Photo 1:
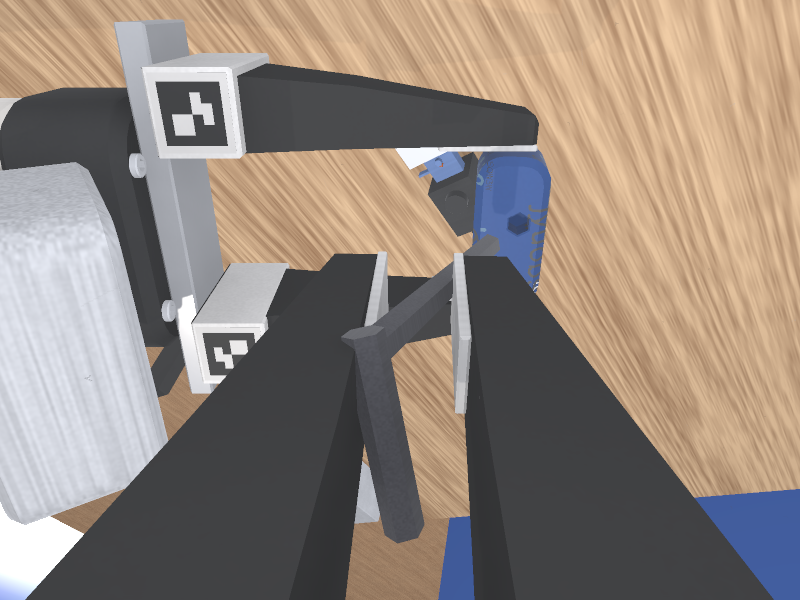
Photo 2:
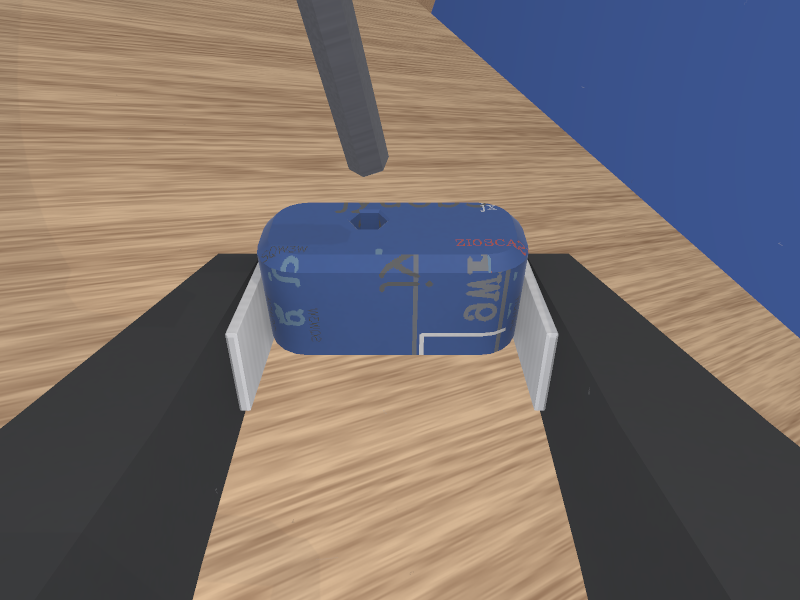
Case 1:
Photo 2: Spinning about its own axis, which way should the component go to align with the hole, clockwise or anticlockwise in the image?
It should go clockwise.
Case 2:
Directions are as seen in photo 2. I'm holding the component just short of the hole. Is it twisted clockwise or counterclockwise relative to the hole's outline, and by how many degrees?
Counterclockwise, 14 degrees.
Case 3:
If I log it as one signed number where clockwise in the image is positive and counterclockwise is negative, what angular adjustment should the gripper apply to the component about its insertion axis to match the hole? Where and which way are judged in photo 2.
14°
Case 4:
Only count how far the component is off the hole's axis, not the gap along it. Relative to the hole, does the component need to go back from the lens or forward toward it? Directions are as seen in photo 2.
Back from the lens, 6.3 mm.
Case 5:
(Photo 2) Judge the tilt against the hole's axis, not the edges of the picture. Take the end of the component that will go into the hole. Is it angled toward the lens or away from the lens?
Away from the lens
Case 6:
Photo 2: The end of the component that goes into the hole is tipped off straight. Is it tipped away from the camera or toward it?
away
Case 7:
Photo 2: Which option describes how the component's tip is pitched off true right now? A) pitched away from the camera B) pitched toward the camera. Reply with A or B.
A
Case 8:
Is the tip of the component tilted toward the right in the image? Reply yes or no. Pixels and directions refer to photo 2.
yes
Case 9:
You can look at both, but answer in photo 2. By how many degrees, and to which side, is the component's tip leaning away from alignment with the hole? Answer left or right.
11 degrees, right
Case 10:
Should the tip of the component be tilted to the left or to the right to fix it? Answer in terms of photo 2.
The tip should be tilted to the left.
